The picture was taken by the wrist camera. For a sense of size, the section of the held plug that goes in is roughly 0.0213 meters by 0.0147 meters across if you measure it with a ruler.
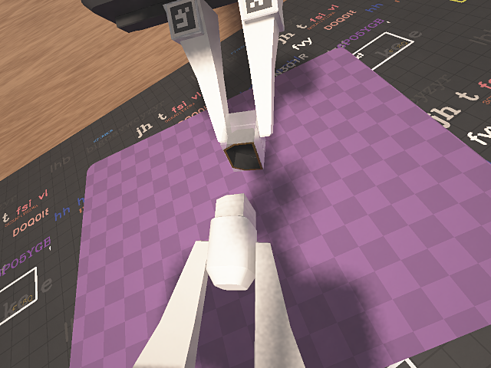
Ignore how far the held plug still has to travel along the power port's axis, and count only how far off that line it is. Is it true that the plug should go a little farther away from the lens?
Yes

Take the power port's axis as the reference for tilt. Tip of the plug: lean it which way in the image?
Right
